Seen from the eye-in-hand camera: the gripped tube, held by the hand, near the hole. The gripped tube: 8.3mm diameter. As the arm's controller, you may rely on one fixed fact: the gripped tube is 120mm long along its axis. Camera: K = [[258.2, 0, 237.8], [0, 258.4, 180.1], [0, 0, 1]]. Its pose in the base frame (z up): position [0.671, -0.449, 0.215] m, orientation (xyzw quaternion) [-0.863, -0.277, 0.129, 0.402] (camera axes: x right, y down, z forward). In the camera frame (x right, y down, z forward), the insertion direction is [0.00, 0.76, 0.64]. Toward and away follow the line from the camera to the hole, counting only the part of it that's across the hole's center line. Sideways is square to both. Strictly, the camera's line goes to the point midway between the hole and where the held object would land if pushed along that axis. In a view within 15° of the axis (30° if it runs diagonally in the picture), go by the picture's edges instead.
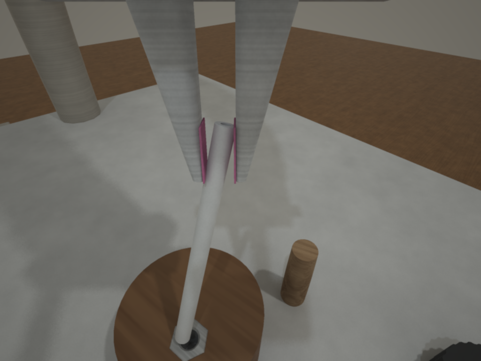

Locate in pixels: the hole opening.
[189, 338]
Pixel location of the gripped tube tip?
[182, 336]
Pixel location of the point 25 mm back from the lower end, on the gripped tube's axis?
[188, 305]
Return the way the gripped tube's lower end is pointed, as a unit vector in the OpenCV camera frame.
[-0.22, 0.89, 0.40]
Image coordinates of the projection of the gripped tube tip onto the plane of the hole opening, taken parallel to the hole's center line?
[183, 338]
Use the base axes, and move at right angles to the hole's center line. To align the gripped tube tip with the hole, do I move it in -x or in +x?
+x
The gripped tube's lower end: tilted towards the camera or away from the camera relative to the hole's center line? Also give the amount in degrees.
7.8 degrees towards
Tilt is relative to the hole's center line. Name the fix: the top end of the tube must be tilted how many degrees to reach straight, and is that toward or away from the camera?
7.8 degrees toward the camera
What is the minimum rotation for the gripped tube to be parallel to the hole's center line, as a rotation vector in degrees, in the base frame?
[20, -1, 0]
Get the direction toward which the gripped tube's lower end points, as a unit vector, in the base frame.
[-0.02, -0.34, -0.94]
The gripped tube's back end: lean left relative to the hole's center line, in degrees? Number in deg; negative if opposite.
-18.6
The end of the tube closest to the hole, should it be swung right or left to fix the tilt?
It should be swung right.
